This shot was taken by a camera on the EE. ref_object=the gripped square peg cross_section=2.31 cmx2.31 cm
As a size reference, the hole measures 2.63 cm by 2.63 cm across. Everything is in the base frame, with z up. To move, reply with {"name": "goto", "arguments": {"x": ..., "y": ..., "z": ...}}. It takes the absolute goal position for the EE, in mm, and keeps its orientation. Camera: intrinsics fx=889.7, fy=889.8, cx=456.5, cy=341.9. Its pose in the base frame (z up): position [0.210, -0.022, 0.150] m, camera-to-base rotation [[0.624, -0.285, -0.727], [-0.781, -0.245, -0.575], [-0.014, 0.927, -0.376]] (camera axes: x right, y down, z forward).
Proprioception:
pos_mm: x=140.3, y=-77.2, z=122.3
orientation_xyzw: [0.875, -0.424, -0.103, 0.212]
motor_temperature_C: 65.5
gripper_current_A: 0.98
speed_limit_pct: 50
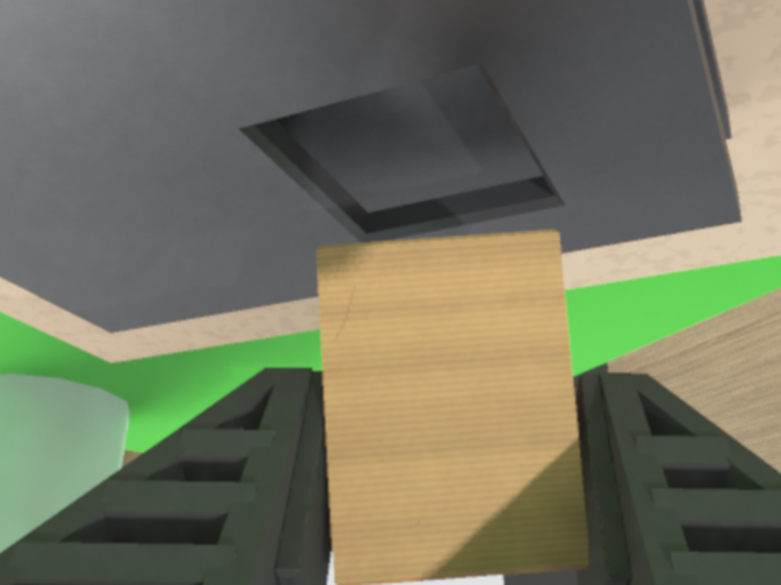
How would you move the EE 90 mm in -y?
{"name": "goto", "arguments": {"x": 140.3, "y": -167.2, "z": 122.3}}
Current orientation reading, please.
[0.875, -0.424, -0.103, 0.212]
